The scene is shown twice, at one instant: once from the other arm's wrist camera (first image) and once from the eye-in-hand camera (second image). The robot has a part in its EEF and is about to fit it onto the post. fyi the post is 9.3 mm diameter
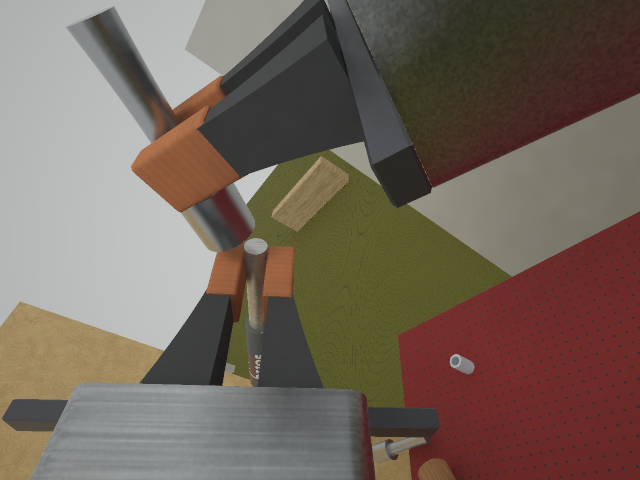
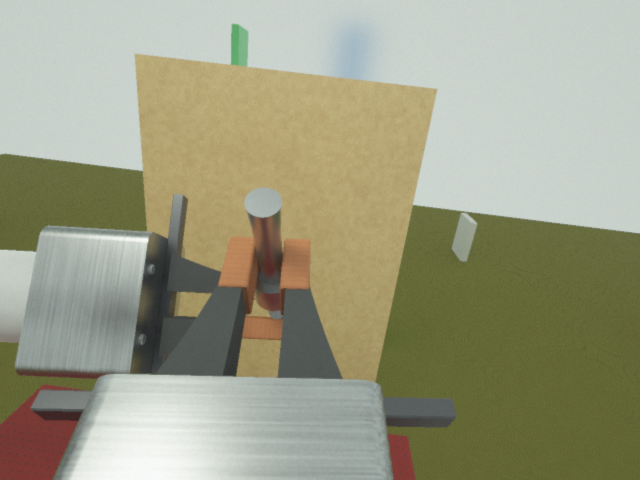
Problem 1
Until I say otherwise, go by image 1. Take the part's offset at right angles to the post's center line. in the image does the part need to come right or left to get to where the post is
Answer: right
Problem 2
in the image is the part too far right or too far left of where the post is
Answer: too far left
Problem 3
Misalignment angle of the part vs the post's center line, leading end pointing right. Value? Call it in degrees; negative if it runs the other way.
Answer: 22
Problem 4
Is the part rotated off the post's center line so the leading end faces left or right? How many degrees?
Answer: Right, 22°
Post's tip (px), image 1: [255, 246]
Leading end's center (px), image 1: [230, 232]
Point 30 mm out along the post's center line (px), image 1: [253, 183]
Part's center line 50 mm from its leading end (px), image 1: [150, 109]
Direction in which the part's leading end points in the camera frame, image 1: [0.29, 0.69, 0.66]
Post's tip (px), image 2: [277, 310]
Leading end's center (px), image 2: [274, 291]
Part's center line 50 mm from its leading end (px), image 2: [268, 240]
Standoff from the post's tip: 8 mm
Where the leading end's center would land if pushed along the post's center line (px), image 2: [275, 292]
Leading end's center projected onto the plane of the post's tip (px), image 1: [231, 247]
